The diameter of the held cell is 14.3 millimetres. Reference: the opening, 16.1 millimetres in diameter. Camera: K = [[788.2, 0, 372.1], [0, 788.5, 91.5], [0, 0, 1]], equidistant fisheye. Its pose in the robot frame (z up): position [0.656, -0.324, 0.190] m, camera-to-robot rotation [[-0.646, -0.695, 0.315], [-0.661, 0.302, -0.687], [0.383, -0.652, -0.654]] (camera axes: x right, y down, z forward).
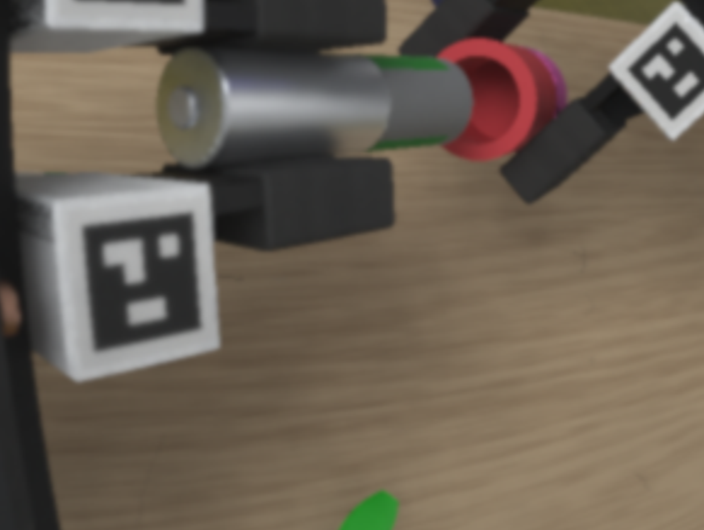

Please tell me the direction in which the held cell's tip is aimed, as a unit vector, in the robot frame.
[-0.17, -0.95, -0.25]
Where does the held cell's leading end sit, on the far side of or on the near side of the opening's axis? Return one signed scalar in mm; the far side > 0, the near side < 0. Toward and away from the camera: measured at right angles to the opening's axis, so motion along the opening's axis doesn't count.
2.2
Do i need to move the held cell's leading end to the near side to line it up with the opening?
Yes
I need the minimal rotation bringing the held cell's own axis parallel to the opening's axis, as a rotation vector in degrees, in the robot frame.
[10, -4, 10]
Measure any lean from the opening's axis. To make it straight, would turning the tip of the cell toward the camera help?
No
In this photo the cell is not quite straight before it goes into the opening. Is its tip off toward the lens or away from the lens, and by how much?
Toward the lens, 14.6°
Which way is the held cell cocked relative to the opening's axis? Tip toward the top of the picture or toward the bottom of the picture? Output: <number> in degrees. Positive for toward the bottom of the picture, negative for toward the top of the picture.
0.9
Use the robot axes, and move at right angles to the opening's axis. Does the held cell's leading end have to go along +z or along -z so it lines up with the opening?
+z
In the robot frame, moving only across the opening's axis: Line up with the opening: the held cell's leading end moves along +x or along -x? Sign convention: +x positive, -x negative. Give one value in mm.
-1.6
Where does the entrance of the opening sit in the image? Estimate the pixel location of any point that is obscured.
(477, 99)
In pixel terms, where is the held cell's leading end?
(437, 101)
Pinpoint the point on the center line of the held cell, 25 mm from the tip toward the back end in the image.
(333, 104)
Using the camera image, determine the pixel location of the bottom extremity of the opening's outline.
(479, 144)
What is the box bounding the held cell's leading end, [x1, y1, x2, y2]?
[402, 58, 473, 144]
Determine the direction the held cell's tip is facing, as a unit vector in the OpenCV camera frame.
[0.64, 0.00, 0.77]
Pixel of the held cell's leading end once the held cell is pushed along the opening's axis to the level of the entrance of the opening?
(465, 100)
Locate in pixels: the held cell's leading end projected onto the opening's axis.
(449, 101)
